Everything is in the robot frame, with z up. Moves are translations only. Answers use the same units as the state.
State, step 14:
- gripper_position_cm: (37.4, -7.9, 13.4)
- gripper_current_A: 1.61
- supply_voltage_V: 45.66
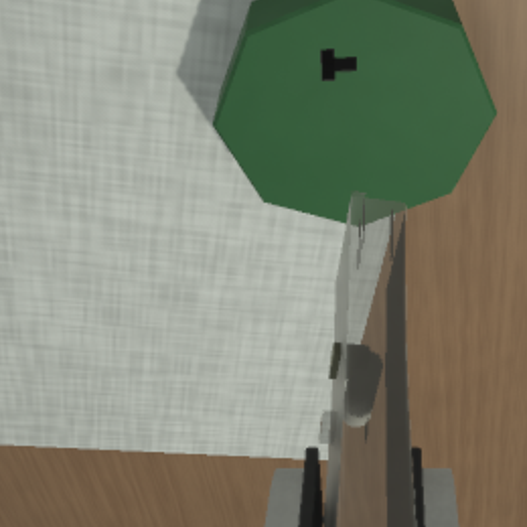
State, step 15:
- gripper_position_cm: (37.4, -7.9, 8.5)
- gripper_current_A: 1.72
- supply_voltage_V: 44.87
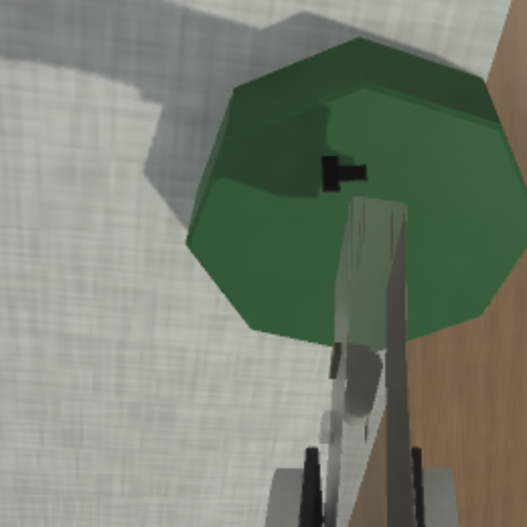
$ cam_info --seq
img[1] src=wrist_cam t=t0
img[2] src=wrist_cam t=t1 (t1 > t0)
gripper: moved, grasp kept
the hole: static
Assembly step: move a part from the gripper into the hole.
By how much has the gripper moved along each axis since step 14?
(0.0, 0.0, -4.9)
